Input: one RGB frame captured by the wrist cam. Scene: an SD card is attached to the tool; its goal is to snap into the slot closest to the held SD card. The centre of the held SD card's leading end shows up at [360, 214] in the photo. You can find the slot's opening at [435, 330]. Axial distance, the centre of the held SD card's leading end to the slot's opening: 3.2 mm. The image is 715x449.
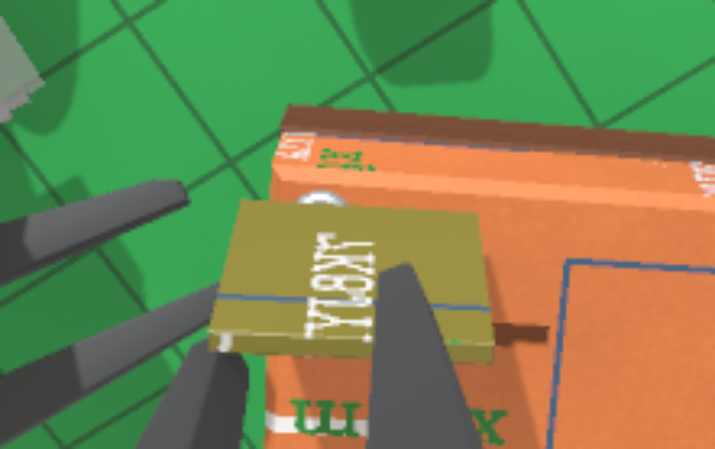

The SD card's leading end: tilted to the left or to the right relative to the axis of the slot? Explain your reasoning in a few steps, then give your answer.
Leading end at [360, 214]
30 mm back along its center line: [353, 338]
If it were straight, that would be at [341, 323]
The difference has a component of 13.7 px to the right
At about 11.78 px/mm, that's 13.7 / 11.78 = 1.2 mm
Its back end leans asin(1.2 / 30) = 2° that way, so its leading end points to the left
Answer: Left
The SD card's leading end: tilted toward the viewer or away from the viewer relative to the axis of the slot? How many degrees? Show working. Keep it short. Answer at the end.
Leading end at [360, 214]
30 mm back along its center line: [353, 338]
If it were straight, that would be at [341, 323]
The difference has a component of 14.5 px away from the viewer
At about 10.73 px/mm, that's 14.5 / 10.73 = 1.4 mm
Its back end leans asin(1.4 / 30) = 3° that way, so its leading end points toward the viewer
Answer: Toward, 3 degrees
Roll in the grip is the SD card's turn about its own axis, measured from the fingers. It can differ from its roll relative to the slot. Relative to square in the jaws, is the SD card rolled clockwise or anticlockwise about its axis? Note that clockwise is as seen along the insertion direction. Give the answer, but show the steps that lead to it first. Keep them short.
Across its leading end, its midline runs from [241, 208] to [476, 221]
Square in the fingers, that would run from [252, 255] to [468, 173]
So it's rolled about 26° clockwise
Answer: Clockwise
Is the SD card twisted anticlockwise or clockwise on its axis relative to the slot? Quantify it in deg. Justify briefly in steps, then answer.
Across its leading end, its midline runs from [241, 208] to [476, 221]
Matched to the slot, that would run from [241, 207] to [476, 221]
So it's rolled about 0°
Answer: 0 degrees
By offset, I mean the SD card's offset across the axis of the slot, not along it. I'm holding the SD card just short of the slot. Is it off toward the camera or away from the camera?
It's off toward the camera.
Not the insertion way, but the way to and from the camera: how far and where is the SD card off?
13.4 mm too close to the camera
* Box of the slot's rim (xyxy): [320, 312, 549, 349]
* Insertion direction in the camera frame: [-0.09, -0.37, 0.92]
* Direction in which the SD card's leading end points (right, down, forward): [-0.12, -0.42, 0.90]
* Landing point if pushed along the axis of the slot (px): [361, 205]
